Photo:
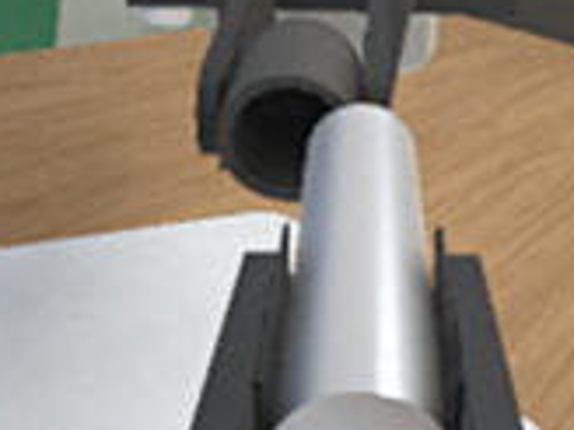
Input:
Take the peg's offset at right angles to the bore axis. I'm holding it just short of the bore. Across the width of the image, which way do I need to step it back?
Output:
To the left.

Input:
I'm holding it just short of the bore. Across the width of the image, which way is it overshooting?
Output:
To the right.
